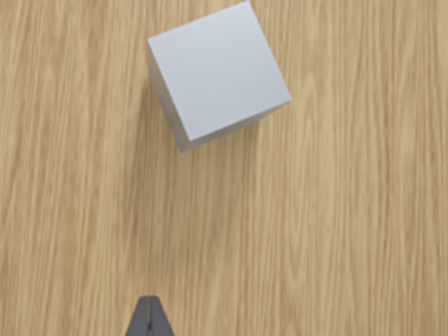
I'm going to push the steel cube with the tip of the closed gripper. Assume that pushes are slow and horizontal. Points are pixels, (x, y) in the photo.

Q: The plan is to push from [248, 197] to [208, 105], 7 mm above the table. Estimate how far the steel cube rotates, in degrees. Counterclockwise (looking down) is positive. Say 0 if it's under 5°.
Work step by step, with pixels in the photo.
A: In the photo, it goes mostly up.
The center of mass is at [210, 84]. Projected to the push's height, it's at [205, 94].
The push's line passes through the center of mass.
Pushing up, through the center of mass, slides it with almost no turn.
Answer: 0
